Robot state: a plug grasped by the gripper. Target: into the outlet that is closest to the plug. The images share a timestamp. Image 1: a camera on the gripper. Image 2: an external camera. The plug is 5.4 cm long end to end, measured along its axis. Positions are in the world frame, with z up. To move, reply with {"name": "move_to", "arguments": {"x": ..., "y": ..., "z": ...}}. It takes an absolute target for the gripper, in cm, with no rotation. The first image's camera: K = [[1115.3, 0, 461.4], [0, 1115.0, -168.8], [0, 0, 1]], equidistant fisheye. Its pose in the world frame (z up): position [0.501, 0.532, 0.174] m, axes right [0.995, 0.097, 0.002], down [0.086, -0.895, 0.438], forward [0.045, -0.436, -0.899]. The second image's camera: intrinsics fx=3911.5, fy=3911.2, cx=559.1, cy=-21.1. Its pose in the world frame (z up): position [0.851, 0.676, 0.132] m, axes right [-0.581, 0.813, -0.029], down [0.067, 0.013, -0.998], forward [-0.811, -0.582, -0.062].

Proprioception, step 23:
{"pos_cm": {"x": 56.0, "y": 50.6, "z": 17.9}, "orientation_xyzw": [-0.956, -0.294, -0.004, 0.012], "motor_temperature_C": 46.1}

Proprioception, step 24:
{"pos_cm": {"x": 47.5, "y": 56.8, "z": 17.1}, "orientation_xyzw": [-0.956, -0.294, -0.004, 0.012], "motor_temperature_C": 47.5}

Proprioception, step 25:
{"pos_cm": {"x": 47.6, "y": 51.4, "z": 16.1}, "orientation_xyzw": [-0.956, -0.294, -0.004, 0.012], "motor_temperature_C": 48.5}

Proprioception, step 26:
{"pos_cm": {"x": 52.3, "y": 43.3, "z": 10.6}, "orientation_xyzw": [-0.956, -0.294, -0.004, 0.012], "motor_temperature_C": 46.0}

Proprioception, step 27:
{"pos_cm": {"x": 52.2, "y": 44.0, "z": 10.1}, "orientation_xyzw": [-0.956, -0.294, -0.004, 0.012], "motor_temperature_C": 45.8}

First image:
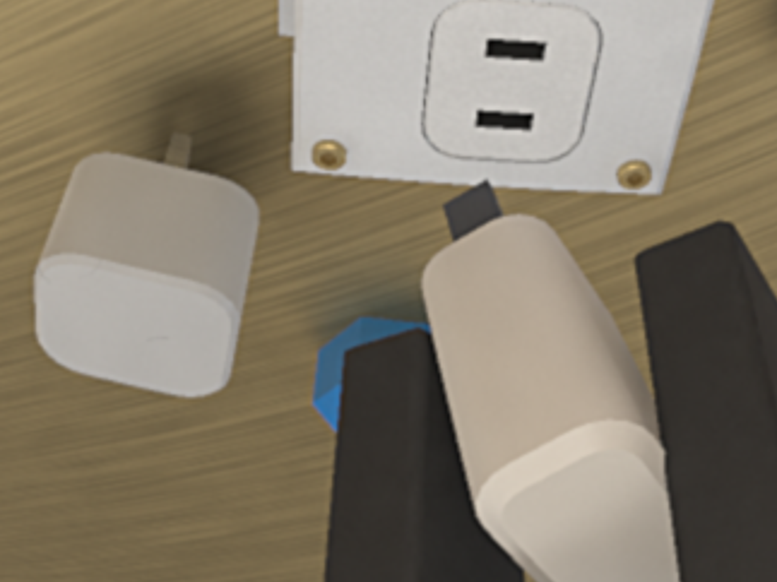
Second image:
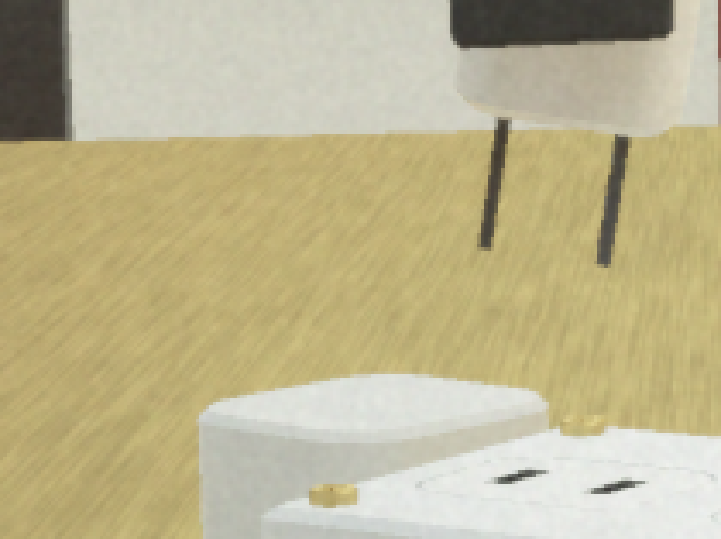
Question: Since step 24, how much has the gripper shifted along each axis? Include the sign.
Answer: {"x": 4.7, "y": -12.8, "z": -7.0}
